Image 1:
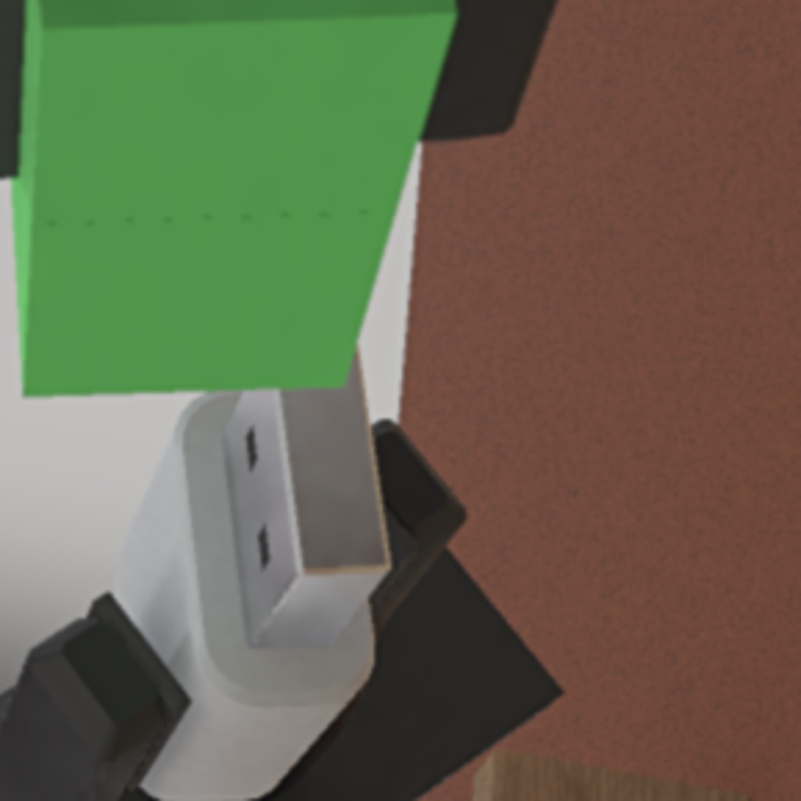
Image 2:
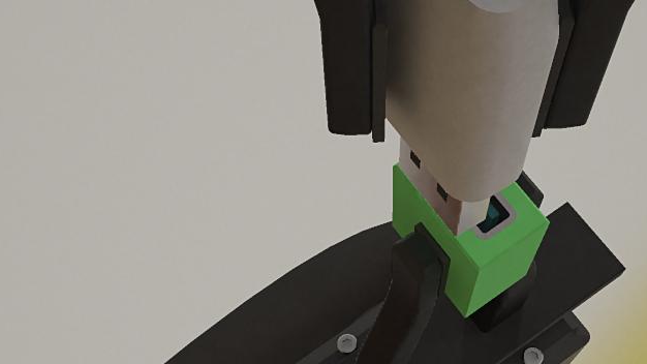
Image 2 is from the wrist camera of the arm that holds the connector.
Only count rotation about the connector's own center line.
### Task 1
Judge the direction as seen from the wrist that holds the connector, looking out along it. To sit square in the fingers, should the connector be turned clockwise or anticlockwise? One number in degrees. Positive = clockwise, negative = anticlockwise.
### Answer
31
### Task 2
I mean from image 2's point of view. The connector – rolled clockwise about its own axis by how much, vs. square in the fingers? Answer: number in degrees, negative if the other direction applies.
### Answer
-31
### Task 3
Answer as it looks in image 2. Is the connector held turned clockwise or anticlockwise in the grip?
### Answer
Anticlockwise
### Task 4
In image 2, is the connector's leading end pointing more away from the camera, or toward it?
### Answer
Away
